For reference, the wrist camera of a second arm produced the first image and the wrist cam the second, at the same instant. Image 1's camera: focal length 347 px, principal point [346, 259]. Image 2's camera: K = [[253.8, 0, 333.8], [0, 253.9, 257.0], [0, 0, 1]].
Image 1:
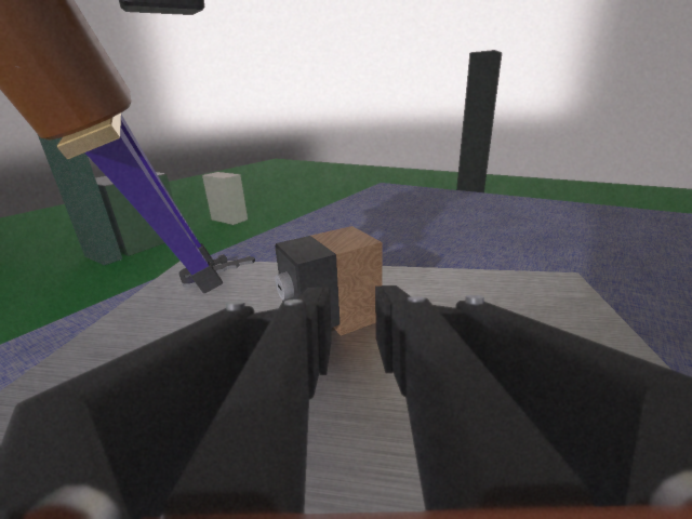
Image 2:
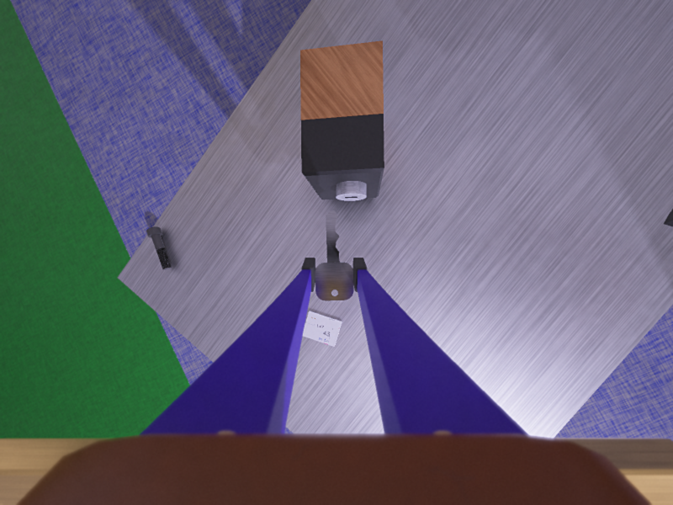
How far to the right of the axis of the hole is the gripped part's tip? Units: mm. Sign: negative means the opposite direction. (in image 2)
-12.5

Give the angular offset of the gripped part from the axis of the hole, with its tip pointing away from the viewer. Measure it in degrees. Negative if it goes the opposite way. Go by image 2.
-2

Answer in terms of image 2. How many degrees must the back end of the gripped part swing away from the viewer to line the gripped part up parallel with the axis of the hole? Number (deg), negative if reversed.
-2

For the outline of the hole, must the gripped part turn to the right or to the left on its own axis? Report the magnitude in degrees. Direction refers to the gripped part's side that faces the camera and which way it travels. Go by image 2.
Can't tell exactly from this view: probably between 28° left and 3° right. I'd look again from closer, or from another side.

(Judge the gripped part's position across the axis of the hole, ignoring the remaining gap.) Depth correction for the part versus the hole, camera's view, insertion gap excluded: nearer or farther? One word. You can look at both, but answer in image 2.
farther

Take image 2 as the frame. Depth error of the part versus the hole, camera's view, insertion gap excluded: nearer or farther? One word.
nearer

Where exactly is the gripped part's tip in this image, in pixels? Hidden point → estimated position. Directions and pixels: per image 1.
[254, 259]

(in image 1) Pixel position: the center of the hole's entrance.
[279, 287]

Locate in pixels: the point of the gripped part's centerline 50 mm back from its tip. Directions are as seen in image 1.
[188, 277]

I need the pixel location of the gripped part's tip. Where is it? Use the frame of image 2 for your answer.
[332, 210]

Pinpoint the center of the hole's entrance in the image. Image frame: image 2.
[351, 197]

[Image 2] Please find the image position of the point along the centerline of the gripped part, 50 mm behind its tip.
[334, 291]

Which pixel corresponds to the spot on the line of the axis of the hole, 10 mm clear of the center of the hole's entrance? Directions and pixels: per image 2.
[351, 211]

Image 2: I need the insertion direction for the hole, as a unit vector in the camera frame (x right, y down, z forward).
[-0.01, -1.00, 0.01]

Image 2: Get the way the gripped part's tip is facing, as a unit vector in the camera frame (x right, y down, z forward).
[-0.03, -1.00, -0.02]

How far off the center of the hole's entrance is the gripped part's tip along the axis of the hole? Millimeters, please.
14.1 mm

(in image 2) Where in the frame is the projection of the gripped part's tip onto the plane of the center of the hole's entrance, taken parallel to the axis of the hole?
[332, 188]

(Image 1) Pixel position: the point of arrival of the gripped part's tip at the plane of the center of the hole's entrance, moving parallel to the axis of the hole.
[271, 255]

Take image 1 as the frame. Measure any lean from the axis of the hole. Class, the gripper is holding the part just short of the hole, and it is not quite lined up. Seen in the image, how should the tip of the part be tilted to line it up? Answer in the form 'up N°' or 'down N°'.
down 2°

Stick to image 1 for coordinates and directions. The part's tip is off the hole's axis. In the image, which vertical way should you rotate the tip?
Down
